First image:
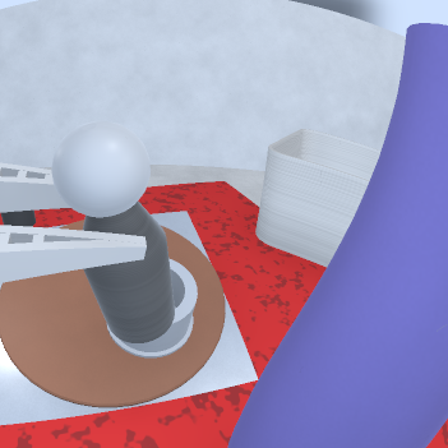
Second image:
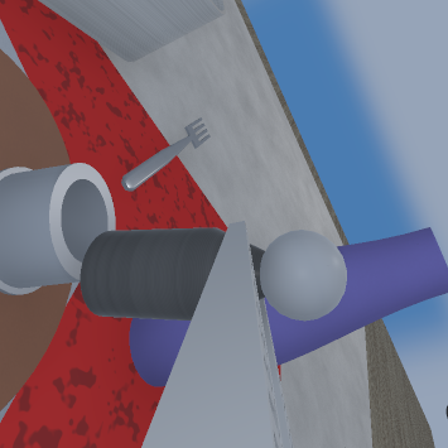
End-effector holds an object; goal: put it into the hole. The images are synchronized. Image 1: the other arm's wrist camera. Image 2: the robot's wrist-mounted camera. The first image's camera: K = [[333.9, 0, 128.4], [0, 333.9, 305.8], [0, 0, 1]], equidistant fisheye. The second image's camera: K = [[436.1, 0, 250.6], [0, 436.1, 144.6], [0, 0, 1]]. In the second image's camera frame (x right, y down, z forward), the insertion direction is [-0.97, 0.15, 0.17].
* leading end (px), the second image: (108, 272)
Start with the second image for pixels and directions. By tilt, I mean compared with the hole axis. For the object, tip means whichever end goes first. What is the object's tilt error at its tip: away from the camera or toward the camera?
The tip is off by 9.2° away from the camera.
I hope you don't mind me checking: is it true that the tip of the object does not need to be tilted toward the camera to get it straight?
No
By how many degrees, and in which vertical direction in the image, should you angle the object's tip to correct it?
5.0° down
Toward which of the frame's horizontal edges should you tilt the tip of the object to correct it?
Toward the bottom edge
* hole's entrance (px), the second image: (86, 220)
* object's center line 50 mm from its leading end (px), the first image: (113, 215)
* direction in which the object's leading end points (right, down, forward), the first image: [0.17, 0.56, 0.81]
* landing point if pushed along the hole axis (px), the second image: (93, 274)
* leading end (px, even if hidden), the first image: (140, 313)
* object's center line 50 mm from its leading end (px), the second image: (250, 273)
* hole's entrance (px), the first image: (153, 288)
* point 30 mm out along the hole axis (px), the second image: (171, 208)
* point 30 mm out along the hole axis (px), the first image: (158, 237)
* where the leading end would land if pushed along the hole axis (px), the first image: (139, 320)
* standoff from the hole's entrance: 5.4 mm
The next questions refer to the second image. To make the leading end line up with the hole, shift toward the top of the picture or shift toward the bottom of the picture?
up
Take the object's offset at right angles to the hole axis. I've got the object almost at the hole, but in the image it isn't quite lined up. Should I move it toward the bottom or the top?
top
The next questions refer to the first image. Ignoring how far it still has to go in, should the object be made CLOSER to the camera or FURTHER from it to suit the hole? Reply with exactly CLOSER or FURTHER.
FURTHER
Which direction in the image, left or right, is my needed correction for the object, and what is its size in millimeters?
Right, 4.3 mm
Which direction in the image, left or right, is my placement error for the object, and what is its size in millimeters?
Left, 4.3 mm
